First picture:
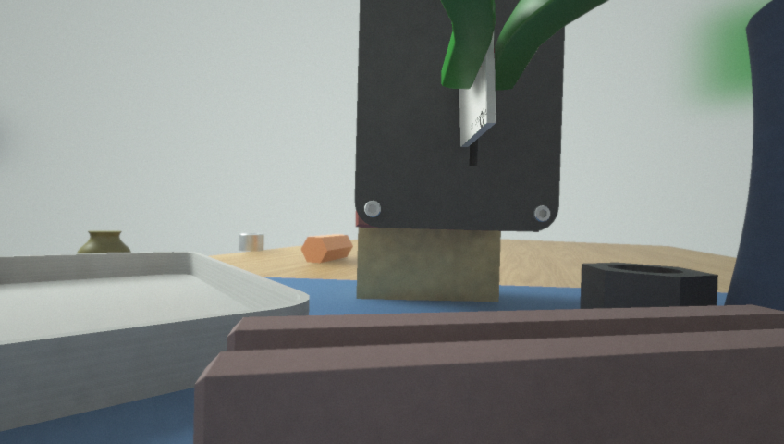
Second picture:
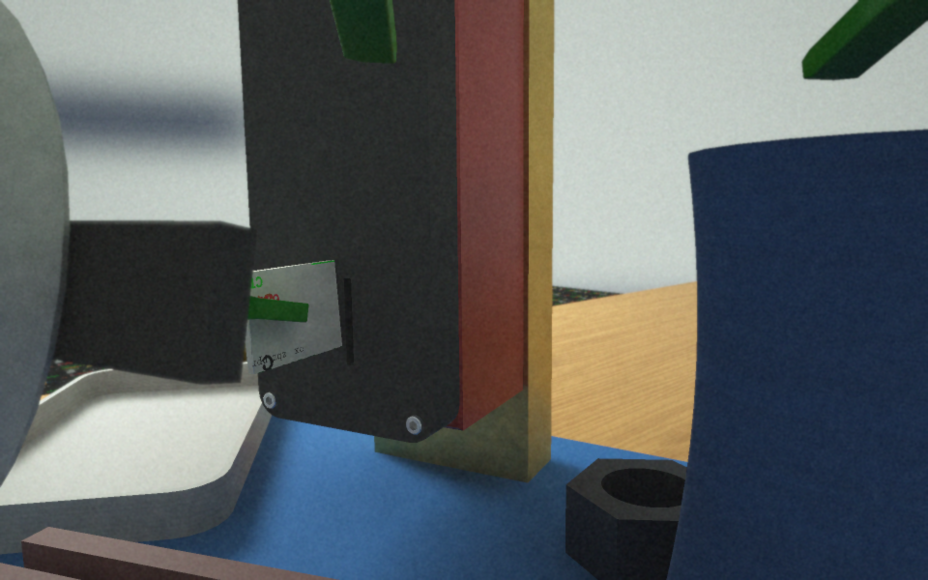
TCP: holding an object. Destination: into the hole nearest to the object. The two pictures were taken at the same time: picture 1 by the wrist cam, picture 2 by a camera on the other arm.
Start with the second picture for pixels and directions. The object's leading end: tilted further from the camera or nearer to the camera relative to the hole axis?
nearer
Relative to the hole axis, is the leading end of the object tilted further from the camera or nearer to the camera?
nearer
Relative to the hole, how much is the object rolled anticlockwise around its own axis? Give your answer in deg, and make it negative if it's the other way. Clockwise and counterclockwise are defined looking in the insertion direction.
+3
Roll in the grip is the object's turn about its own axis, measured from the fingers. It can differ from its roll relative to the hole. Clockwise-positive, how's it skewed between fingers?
-3°
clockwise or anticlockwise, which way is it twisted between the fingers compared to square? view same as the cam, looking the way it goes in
anticlockwise
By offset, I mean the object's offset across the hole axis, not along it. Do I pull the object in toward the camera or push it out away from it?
Pull it in toward the camera, 2.3 mm.
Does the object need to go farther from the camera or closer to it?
Closer to the camera, by 2.3 mm.
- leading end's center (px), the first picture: (463,106)
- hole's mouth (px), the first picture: (474,125)
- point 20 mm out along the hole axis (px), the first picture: (494,106)
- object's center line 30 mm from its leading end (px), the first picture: (487,70)
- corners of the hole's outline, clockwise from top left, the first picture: (471,84), (479,84), (477,165), (469,165)
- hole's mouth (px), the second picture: (348,322)
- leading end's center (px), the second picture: (335,303)
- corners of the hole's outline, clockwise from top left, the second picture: (343,278), (350,278), (353,365), (346,364)
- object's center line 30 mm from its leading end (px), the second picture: (252,322)
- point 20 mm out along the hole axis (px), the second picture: (299,335)
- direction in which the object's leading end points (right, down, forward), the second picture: [0.49, -0.13, 0.86]
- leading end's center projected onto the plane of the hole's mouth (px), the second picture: (337,303)
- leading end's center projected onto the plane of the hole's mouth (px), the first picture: (462,107)
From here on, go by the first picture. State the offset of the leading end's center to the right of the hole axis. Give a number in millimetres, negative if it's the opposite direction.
-3.6
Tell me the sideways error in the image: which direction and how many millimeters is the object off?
Left, 3.6 mm
